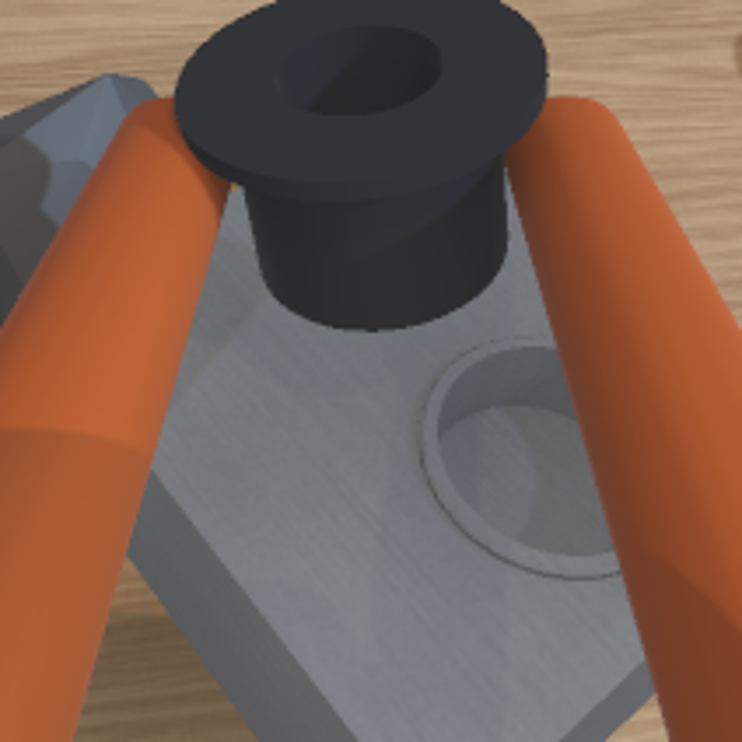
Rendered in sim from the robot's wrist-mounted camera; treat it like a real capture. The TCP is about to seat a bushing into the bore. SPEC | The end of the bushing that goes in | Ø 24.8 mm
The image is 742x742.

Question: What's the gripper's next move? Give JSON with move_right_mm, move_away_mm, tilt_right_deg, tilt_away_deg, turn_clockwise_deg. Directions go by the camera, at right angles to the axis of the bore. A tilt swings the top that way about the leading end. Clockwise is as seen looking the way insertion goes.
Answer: {"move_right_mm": 22.3, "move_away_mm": -3.1, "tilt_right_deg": 14, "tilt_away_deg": -4, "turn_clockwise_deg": 0}
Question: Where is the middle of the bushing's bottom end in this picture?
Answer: [382, 243]
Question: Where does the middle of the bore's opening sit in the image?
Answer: [555, 443]
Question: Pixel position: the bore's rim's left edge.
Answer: [440, 408]
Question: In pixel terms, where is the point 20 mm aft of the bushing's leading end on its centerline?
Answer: [359, 72]
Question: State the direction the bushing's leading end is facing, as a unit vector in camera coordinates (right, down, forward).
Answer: [0.11, 0.82, 0.56]
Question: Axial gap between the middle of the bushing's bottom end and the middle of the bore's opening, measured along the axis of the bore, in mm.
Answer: 19.1 mm
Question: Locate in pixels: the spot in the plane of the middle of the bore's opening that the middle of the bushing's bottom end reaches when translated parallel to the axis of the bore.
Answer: [362, 360]
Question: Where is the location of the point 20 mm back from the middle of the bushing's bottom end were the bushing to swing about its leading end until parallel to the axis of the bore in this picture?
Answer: [409, 89]
